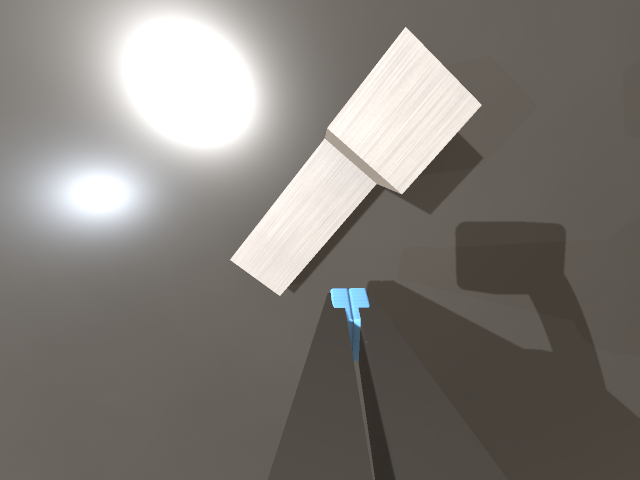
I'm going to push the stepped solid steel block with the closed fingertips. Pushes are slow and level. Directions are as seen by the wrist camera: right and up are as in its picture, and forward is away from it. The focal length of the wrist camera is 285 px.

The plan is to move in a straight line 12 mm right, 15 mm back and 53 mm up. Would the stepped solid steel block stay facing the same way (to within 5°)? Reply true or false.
false

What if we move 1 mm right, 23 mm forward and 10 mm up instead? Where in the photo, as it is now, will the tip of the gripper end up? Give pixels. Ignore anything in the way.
(344, 274)

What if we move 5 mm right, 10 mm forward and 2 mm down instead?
(356, 307)
